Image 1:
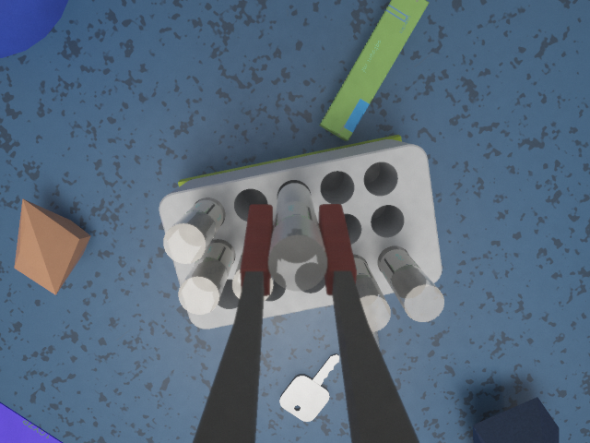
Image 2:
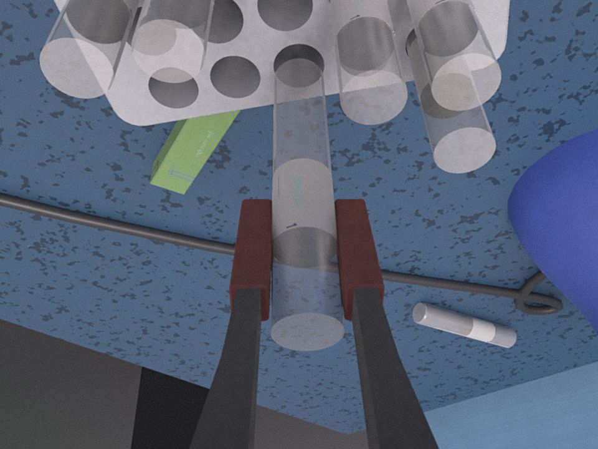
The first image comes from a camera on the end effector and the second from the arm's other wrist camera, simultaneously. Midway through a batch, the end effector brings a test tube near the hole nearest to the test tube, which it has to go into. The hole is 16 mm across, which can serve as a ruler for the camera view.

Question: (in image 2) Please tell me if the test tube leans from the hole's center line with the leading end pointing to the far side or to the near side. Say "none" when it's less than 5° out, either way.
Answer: none

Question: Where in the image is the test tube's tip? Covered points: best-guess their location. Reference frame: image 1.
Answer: (294, 199)

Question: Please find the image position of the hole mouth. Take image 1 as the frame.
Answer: (294, 196)

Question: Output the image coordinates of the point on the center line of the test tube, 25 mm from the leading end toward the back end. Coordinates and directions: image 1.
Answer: (295, 210)

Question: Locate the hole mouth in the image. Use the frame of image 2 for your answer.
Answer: (298, 66)

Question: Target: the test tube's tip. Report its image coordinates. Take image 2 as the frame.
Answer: (298, 78)

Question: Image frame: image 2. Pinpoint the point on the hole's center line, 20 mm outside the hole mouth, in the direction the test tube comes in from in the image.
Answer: (300, 106)

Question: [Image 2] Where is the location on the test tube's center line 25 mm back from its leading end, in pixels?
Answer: (300, 131)

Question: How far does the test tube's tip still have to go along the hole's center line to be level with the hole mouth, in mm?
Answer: 6.2 mm

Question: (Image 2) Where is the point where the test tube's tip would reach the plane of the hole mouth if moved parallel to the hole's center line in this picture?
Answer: (298, 66)

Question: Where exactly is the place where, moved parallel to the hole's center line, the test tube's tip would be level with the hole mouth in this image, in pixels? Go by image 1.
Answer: (294, 196)
